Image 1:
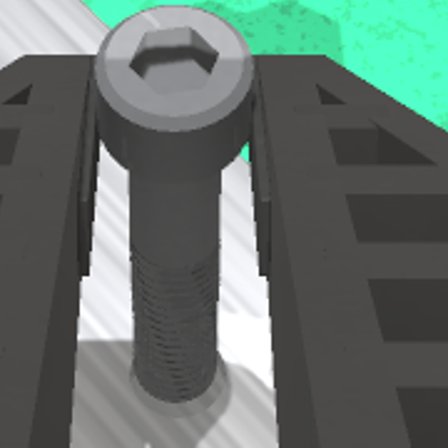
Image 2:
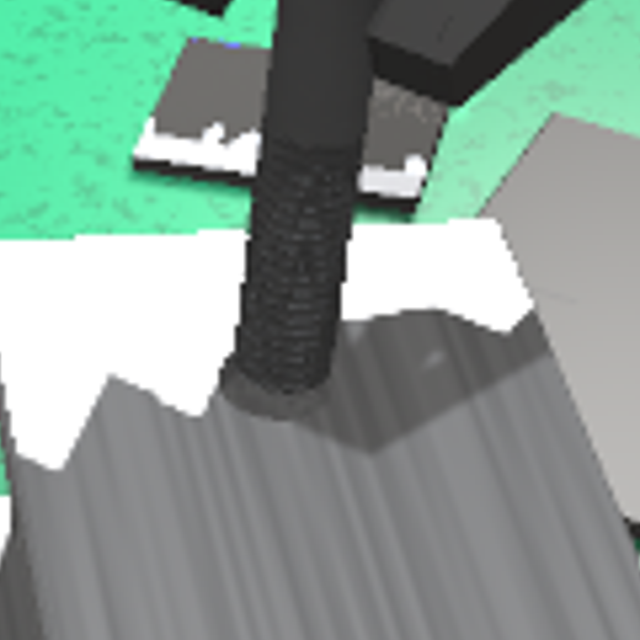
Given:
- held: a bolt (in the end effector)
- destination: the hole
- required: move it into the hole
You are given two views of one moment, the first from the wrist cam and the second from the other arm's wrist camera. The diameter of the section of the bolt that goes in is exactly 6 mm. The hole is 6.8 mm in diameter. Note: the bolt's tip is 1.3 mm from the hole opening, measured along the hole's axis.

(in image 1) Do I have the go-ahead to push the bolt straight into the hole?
Yes. It's lined up and straight, so push it straight in.
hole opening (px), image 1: (177, 373)
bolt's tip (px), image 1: (175, 366)
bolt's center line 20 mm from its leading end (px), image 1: (174, 204)
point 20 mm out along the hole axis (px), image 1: (177, 213)
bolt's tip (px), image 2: (281, 362)
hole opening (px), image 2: (275, 381)
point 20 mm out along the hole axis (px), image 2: (313, 94)
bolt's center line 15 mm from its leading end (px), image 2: (310, 149)
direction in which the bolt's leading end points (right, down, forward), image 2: [-0.13, 0.87, 0.47]
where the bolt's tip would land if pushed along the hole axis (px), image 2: (279, 380)
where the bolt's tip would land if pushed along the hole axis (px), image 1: (175, 376)
